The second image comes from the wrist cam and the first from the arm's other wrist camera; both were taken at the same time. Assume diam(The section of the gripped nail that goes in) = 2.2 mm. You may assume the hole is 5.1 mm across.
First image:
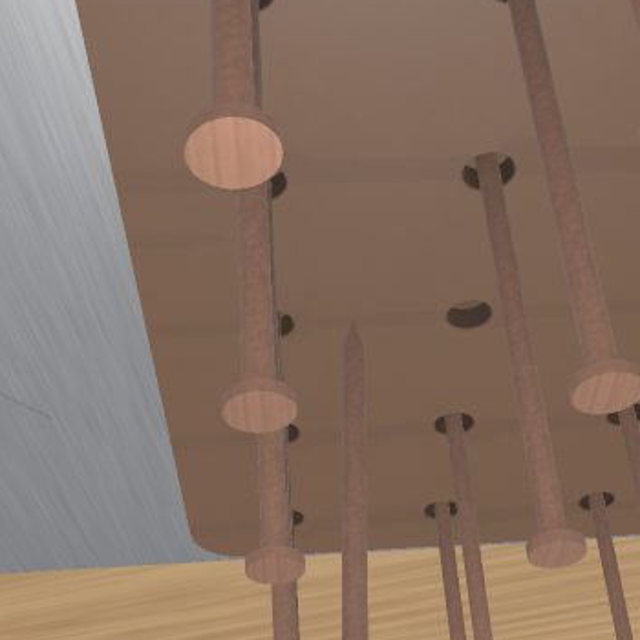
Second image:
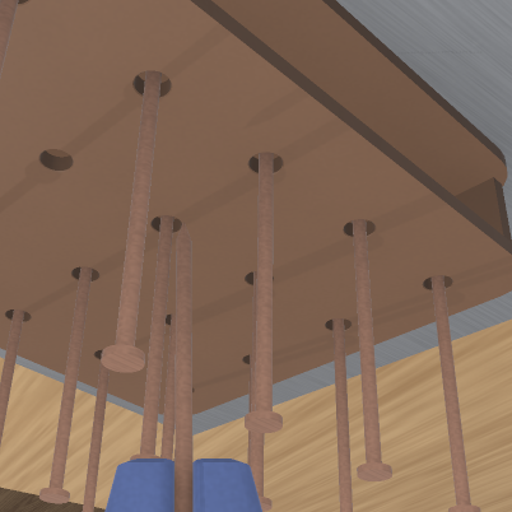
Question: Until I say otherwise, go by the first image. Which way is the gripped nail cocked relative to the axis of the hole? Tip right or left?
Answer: right

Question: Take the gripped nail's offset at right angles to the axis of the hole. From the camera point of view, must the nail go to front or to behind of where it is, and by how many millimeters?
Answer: To behind, 16.1 mm

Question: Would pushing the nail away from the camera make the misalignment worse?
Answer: No

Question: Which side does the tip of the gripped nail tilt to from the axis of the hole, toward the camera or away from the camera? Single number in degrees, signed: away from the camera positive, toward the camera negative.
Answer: 2

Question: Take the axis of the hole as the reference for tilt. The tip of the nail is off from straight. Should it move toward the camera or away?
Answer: toward

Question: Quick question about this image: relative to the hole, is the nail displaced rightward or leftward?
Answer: It's displaced leftward.

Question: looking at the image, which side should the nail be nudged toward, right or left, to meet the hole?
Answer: right

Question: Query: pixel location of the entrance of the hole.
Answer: (469, 315)

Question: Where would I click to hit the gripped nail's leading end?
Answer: (353, 320)

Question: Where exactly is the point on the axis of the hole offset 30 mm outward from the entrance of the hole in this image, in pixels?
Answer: (504, 548)

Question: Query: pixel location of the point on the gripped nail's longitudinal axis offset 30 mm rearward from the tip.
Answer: (355, 593)

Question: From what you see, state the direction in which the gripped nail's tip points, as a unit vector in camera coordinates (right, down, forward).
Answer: [0.00, -0.83, 0.56]

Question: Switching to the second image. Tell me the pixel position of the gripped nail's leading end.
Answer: (183, 223)

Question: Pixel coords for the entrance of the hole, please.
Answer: (56, 160)

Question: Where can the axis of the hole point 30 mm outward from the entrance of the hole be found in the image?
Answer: (26, 331)

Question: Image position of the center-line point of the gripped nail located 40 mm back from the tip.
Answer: (183, 486)

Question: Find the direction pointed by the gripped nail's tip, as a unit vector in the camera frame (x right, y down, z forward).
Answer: [0.00, -0.83, 0.56]

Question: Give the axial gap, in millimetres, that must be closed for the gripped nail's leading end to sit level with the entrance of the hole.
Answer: 11.2 mm

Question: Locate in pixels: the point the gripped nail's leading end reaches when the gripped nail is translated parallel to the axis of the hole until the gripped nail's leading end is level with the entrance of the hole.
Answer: (188, 163)

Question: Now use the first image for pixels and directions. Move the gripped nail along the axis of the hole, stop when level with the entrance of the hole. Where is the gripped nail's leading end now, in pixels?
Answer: (345, 235)
